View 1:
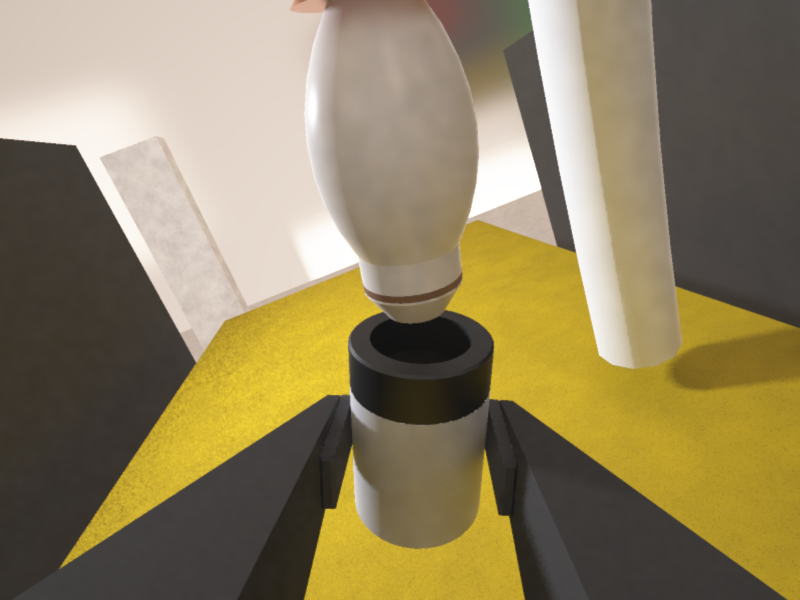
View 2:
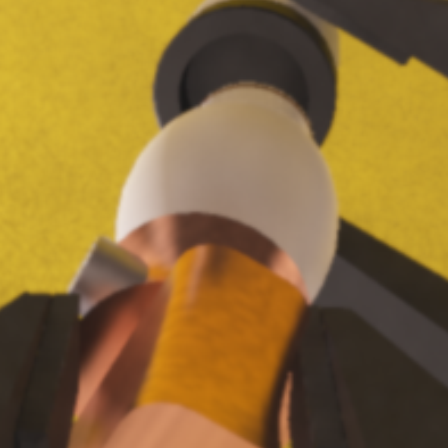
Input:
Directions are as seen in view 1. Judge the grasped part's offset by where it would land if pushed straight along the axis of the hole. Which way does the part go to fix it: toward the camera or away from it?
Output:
Away from the camera, 2.8 mm.
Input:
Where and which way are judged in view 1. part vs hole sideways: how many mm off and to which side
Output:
0.7 mm, left
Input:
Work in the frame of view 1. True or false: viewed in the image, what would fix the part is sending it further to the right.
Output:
True
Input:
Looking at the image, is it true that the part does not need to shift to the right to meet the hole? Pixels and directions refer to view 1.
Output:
No
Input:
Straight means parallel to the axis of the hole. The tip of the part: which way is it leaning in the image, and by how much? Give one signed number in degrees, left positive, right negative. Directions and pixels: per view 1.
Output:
-8°
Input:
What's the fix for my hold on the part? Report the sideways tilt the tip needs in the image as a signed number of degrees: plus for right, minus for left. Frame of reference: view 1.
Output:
-8°
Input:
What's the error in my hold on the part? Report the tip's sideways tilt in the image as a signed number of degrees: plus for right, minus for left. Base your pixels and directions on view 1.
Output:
8°
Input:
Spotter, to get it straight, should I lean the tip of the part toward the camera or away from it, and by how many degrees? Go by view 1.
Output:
Toward the camera, 3°
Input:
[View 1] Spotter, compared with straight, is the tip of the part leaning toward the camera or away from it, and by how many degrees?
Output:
Away from the camera, 3°
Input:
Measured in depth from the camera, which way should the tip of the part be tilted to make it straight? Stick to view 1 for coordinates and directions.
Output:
Toward the camera
